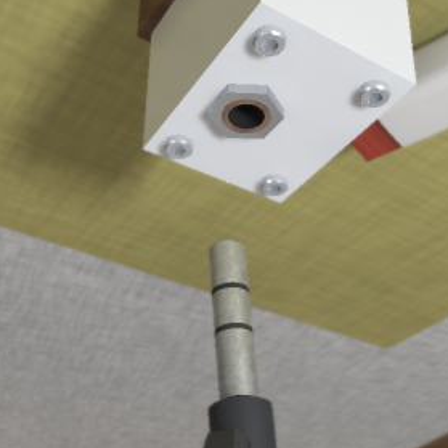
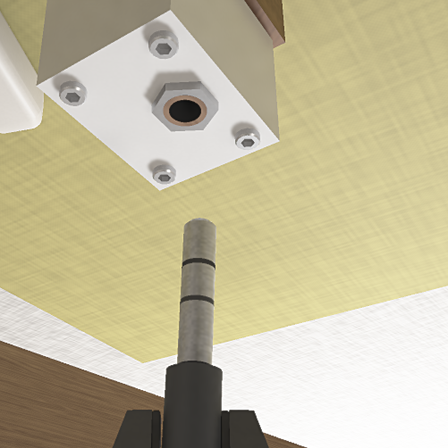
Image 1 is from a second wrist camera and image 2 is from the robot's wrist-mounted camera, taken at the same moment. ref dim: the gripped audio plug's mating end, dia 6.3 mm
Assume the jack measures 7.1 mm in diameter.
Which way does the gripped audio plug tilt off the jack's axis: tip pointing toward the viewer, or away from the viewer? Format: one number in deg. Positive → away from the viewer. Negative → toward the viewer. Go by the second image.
-4
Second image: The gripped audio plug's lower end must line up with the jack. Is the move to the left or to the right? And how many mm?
left, 3.1 mm
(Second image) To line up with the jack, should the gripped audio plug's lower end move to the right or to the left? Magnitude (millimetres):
left, 3.1 mm
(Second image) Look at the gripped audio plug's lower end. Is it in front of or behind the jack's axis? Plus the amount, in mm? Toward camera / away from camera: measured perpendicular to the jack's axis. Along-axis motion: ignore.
in front, 2.3 mm
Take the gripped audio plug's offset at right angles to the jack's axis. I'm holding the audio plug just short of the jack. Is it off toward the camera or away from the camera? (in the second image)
It's off toward the camera.
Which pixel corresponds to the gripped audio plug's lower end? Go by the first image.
(226, 246)
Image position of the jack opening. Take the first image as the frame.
(246, 116)
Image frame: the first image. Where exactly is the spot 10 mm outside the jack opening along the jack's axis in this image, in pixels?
(246, 158)
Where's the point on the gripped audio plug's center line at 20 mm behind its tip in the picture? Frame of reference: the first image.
(235, 350)
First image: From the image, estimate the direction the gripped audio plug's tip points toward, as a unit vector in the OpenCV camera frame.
[-0.09, -0.90, 0.42]
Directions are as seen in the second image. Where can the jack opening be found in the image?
(185, 111)
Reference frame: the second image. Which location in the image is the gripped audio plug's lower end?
(200, 223)
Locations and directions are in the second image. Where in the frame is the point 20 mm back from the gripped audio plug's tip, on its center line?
(196, 319)
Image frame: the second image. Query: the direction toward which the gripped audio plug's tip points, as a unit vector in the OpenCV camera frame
[0.04, -0.93, 0.36]
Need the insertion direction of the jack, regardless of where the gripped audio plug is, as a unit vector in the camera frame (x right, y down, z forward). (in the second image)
[0.00, -0.90, 0.43]
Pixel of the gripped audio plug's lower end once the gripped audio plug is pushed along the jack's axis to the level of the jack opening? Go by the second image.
(199, 103)
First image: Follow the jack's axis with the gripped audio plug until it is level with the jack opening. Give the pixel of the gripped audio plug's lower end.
(228, 109)
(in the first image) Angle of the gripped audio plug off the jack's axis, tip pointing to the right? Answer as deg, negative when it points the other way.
-5
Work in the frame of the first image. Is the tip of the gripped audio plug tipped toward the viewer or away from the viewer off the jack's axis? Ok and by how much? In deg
0°
